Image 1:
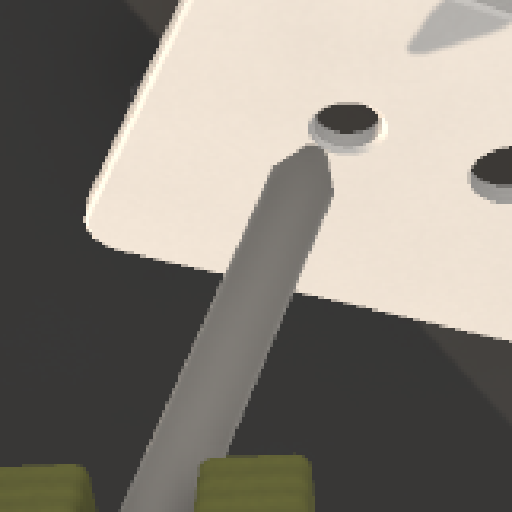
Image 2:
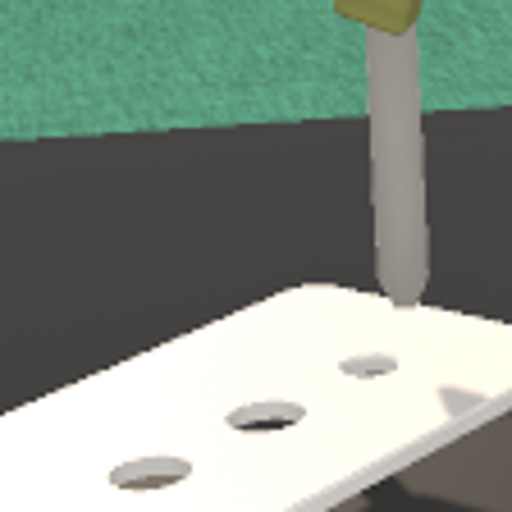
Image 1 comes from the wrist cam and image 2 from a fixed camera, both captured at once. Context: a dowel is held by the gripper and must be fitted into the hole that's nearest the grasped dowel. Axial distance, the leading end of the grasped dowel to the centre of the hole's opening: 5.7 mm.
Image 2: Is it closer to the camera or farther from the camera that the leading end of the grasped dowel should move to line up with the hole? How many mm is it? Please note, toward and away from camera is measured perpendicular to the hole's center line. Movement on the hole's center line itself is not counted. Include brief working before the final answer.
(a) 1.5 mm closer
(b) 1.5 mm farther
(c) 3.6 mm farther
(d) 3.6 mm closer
Image 2: tip at [404, 308], hole at [370, 364]
Image 1: tip at [315, 152], hole at [348, 129]
Let g be the gap along the axis, d the offset away from image 2's camera, and s the offset to the right in image 2
s ≈ 4.3 mm
In image 2 it looks 5.8 mm out along the axis: 0.93 g + 0.36 d = 5.8
In image 1 it looks -2.8 mm across the axis (right is positive): -0.94 d - 0.33 s = -2.8
Solving: g = 5.7 mm, d = 1.5 mm
Answer: a

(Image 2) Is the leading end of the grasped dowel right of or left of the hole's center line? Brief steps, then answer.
Tip at [404, 308], hole at [370, 364]
Gap along the axis ≈ 5.7 mm
Pushed straight in, it lands at [409, 356]
Its miss has a component of 39.2 px right
Scale that way ≈ 9.09 px/mm
Offset = 39.2 / 9.09 = 4.3 mm
Answer: Right

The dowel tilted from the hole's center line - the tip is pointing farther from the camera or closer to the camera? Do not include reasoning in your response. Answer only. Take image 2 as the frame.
Closer
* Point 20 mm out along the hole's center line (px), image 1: [350, 315]
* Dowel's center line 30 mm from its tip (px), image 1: [183, 459]
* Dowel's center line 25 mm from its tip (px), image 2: [393, 79]
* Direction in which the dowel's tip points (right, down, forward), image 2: [0.05, 1.00, 0.07]
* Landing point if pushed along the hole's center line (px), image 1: [315, 102]
